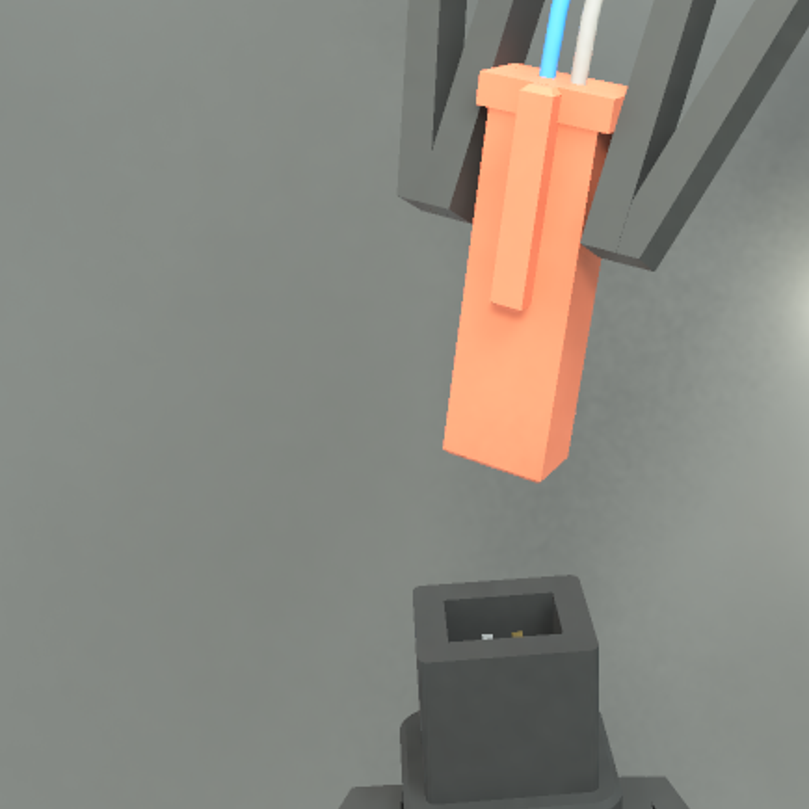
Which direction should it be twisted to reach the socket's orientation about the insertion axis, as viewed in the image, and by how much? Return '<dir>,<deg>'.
counterclockwise,31
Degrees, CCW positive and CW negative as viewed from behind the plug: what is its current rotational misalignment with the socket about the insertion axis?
-31°
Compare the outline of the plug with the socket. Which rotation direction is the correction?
Counterclockwise
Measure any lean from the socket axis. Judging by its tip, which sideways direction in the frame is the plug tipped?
Left
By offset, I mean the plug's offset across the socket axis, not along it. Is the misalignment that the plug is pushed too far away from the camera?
Yes
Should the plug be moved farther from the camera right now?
No
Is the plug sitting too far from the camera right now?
Yes
